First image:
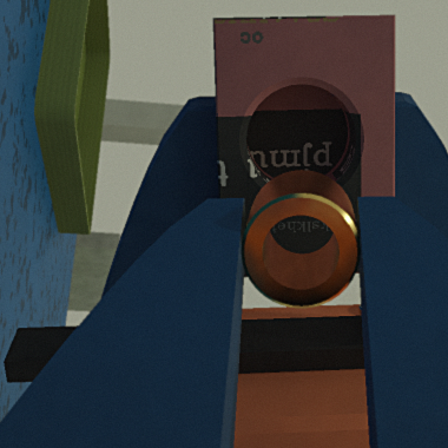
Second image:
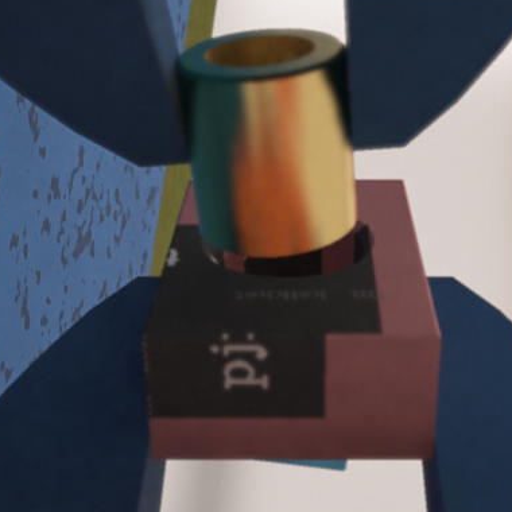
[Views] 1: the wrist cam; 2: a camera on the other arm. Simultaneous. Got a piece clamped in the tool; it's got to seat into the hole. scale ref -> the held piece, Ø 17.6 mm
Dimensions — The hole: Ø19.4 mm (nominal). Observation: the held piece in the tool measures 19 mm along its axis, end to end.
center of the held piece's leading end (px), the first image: (302, 221)
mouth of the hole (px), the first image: (302, 140)
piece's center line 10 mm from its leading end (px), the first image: (301, 236)
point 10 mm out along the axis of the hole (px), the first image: (306, 146)
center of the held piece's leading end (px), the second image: (278, 219)
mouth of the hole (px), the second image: (288, 238)
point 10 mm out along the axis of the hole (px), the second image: (287, 163)
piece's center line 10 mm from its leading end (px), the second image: (269, 134)
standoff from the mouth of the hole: 8.2 mm
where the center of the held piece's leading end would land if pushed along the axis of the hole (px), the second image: (279, 284)
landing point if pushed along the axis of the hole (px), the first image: (298, 212)
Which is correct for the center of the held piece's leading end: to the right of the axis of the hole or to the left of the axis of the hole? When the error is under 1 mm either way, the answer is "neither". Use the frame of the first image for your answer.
neither
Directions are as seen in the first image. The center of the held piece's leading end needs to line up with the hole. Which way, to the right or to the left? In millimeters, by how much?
right, 0.5 mm
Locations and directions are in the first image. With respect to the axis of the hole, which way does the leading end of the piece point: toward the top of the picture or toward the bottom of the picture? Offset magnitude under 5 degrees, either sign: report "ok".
ok
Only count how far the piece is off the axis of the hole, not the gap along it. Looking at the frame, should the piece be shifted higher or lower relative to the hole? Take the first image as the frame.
Higher
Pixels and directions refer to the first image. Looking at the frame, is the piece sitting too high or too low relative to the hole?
Too low
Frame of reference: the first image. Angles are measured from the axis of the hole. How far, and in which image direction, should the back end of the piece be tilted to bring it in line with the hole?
5° to the right
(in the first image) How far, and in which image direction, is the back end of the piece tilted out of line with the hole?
5° to the left
